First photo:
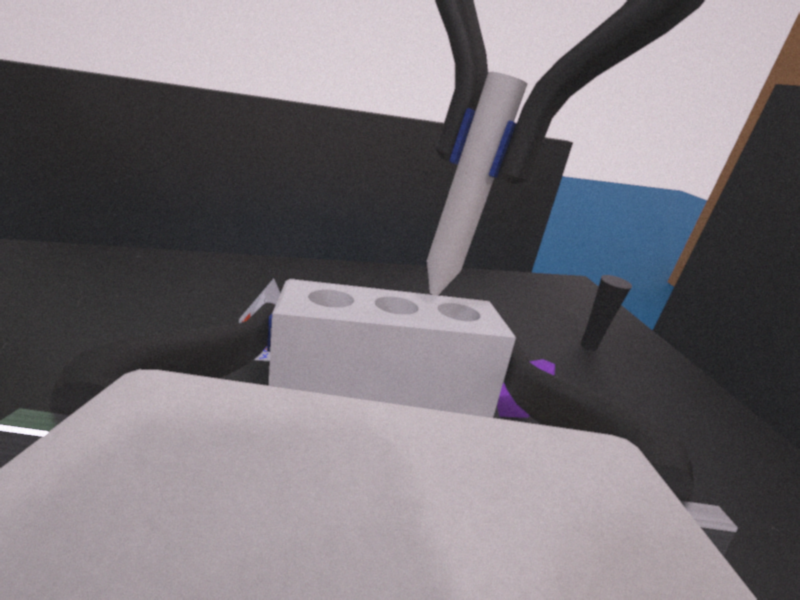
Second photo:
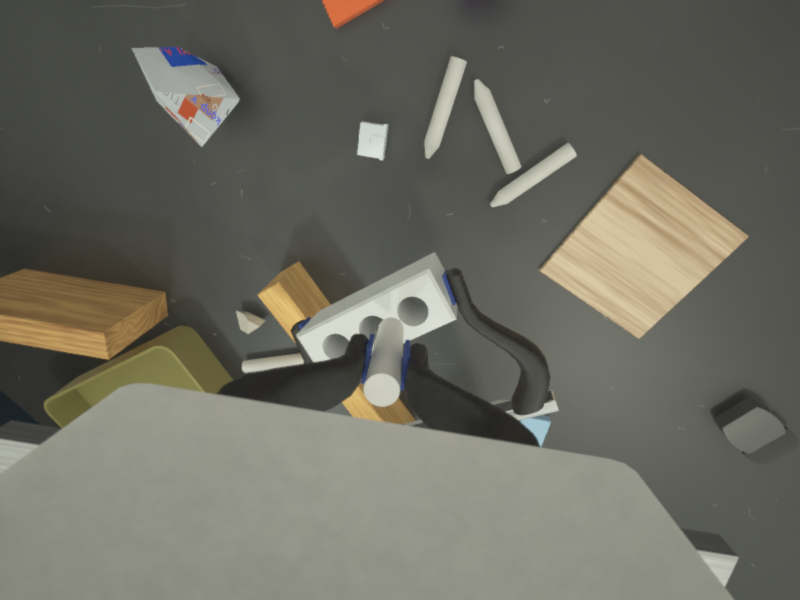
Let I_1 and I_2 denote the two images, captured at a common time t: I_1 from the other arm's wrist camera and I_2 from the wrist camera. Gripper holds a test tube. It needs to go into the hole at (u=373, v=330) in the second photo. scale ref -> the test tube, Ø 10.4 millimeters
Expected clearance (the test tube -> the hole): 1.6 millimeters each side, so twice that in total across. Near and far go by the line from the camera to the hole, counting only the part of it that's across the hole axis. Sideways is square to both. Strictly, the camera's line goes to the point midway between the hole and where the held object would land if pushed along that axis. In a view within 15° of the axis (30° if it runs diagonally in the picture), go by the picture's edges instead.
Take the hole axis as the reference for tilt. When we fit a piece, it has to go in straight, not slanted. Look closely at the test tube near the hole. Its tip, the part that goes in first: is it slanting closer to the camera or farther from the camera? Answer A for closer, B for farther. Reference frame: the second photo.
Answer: B

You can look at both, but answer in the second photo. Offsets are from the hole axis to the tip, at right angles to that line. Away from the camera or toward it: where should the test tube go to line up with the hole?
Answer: Away from it

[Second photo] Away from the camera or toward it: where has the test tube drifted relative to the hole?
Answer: Toward it

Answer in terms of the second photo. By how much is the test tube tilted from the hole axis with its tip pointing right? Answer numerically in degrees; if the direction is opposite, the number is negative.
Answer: -5.0
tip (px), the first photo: (434, 293)
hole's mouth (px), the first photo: (396, 305)
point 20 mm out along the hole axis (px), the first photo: (407, 241)
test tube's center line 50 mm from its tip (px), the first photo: (492, 124)
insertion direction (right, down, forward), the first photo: [-0.15, 0.92, 0.37]
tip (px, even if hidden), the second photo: (392, 322)
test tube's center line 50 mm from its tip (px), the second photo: (384, 373)
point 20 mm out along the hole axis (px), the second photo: (363, 348)
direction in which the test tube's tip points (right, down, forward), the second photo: [0.03, -0.27, 0.96]
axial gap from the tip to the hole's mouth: 5 mm
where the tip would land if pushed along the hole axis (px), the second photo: (394, 318)
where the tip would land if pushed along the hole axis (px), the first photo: (431, 307)

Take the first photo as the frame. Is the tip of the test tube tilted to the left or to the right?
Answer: The tip is tilted to the left.

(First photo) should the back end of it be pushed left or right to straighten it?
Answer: left
